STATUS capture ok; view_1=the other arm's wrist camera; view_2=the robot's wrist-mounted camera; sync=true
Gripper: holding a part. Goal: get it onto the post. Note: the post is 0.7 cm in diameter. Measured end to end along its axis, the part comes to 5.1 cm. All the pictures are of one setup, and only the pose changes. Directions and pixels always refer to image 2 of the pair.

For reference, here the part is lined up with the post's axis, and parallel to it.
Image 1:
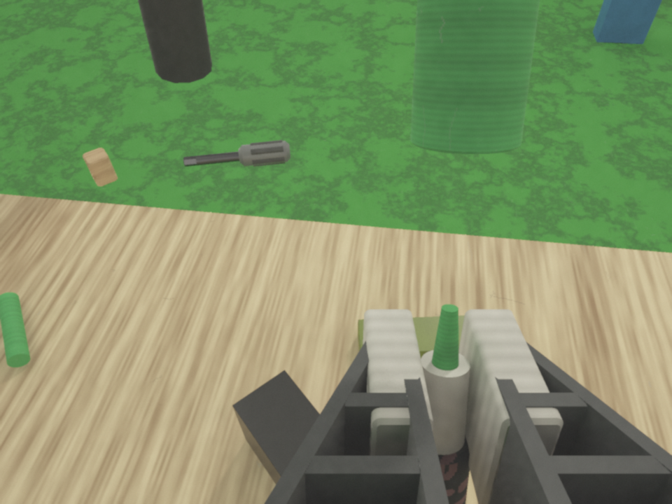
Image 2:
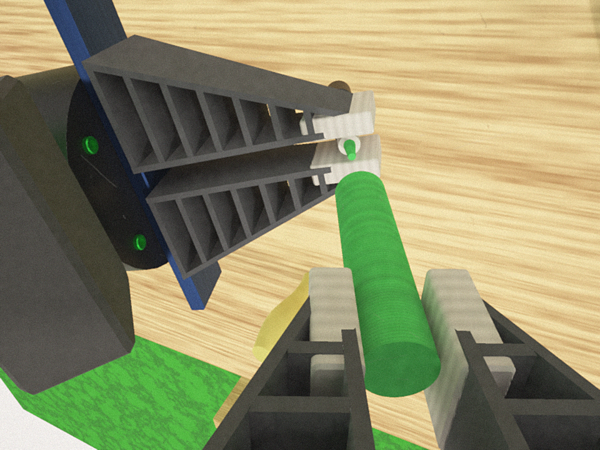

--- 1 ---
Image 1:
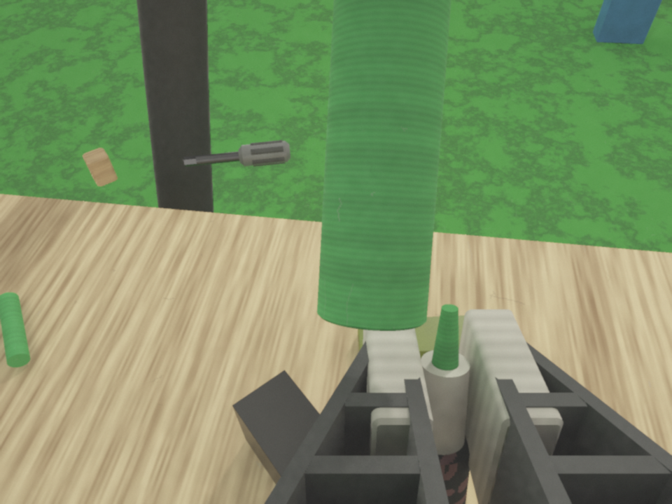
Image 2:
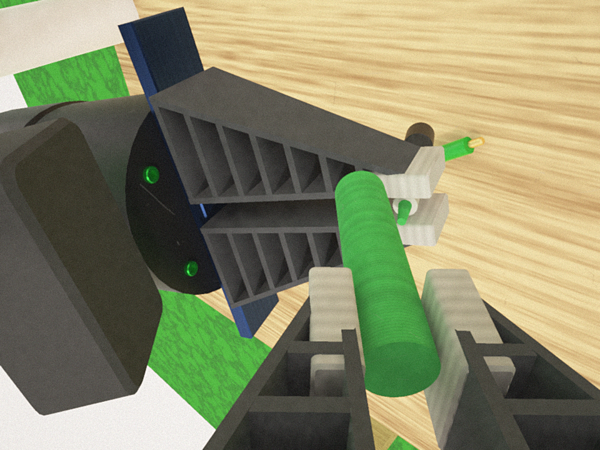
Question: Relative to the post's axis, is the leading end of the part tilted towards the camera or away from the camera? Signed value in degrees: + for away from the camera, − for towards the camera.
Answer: 3

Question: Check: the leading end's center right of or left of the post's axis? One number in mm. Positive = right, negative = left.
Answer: -11

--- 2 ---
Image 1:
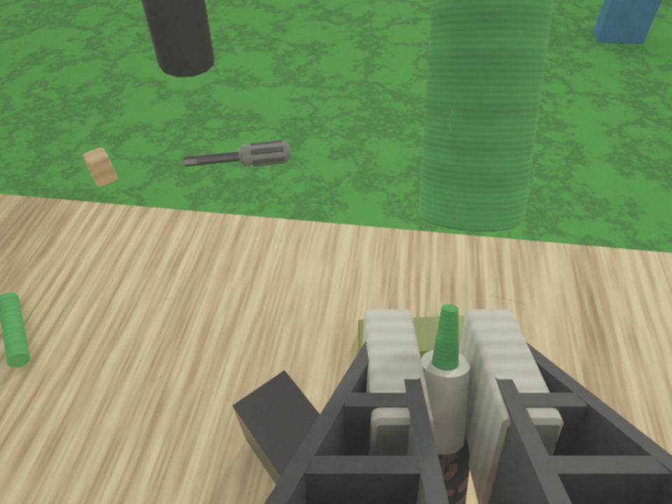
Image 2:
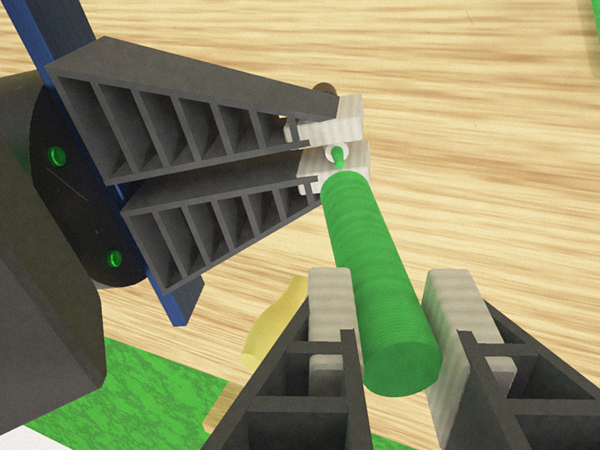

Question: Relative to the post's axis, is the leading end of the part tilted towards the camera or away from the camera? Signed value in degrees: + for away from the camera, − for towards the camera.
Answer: -1

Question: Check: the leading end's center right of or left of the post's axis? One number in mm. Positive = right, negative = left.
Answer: 0
